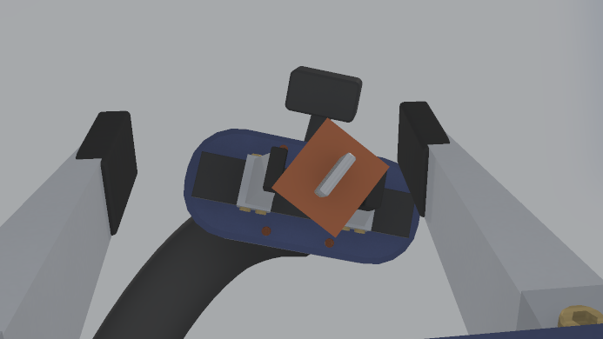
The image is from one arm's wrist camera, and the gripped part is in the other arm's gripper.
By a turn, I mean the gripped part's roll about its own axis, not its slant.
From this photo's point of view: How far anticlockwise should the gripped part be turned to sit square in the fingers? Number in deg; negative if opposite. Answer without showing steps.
27
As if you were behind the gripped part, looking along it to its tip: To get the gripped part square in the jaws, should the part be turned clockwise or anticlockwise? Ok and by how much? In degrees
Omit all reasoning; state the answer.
27° clockwise
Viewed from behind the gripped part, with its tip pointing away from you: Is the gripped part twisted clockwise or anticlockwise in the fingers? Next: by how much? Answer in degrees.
27° anticlockwise
